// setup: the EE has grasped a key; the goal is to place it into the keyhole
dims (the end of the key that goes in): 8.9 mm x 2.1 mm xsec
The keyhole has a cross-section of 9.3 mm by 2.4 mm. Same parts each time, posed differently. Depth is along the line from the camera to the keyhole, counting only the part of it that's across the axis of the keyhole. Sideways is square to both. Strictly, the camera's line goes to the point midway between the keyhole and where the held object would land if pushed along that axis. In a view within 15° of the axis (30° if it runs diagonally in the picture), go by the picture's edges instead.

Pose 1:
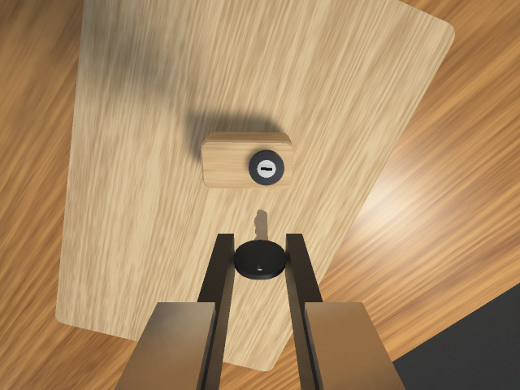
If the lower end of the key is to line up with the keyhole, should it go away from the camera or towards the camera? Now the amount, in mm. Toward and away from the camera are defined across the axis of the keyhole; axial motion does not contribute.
11.2 mm towards
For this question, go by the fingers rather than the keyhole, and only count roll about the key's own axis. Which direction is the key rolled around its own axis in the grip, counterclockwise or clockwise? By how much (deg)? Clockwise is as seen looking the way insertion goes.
0°
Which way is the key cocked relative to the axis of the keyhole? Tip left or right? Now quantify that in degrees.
0°
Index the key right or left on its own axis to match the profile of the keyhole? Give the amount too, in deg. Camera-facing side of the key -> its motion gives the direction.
1° right
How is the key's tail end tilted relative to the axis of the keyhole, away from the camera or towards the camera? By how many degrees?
6° away

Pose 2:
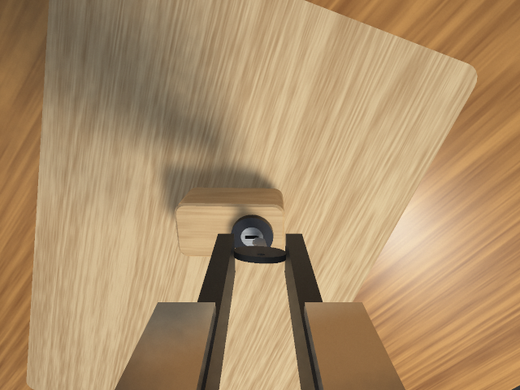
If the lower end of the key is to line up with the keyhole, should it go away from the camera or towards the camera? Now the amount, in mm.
0.4 mm towards
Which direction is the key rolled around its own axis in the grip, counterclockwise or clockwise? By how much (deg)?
3° clockwise
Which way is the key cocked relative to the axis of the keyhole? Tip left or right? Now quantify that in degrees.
2° left
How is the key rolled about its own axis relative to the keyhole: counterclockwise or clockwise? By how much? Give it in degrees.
3° clockwise
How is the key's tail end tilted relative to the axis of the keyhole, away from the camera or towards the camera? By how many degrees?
20° towards

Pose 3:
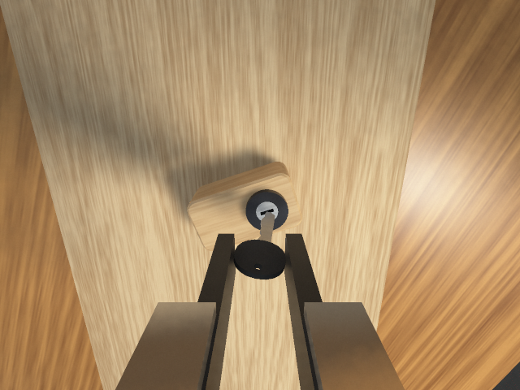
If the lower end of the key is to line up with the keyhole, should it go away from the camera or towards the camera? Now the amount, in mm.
1.3 mm away
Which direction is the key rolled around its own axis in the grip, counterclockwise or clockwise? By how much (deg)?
8° clockwise
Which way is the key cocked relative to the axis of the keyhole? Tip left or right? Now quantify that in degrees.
8° right
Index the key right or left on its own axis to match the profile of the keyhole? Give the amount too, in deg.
27° left
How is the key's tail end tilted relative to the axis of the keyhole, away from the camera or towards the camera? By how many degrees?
6° away

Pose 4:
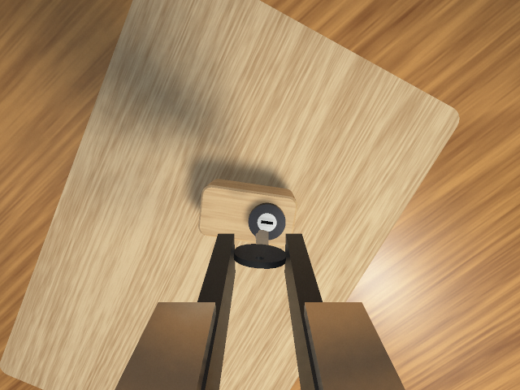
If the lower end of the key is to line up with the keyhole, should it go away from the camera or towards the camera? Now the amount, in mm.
2.6 mm away
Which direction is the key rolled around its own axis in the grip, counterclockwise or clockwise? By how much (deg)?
4° clockwise
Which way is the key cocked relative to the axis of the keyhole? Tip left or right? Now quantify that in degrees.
0°
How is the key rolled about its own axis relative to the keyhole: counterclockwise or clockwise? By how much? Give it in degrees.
4° counterclockwise
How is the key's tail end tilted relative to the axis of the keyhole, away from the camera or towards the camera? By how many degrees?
3° towards

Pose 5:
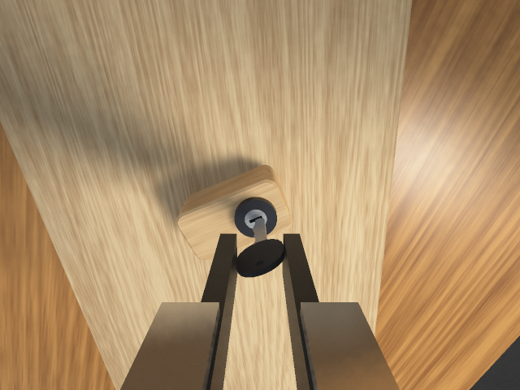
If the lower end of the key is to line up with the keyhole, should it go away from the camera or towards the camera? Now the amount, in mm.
0.6 mm away
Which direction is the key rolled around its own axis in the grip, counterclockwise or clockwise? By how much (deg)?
22° counterclockwise
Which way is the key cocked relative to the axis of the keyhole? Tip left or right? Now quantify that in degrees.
0°
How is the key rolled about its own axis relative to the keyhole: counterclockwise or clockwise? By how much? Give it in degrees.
1° clockwise
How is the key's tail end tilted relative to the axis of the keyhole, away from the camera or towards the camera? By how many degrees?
4° towards

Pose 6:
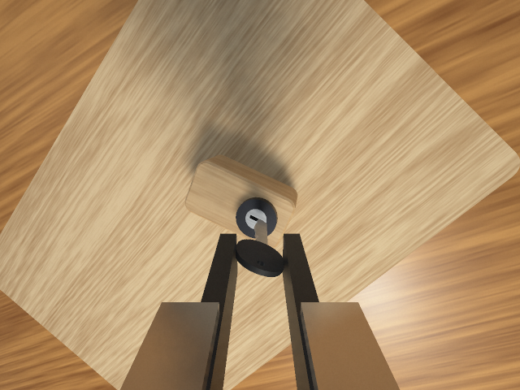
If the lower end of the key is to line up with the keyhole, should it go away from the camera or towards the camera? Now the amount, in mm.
3.1 mm away
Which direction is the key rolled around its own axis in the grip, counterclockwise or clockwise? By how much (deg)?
22° clockwise
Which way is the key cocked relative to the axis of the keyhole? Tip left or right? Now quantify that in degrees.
11° left
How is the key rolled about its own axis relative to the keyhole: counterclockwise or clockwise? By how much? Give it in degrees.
1° counterclockwise
